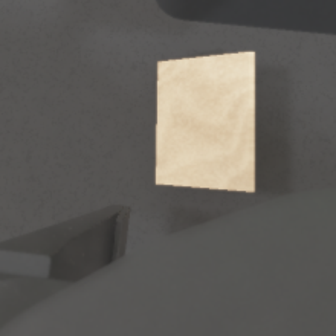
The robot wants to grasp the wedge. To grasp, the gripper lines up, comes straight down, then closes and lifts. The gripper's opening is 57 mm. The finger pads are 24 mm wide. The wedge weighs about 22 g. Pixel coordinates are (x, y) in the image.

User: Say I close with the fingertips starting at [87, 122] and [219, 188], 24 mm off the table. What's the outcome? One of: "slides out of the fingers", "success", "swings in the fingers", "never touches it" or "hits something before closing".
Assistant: hits something before closing
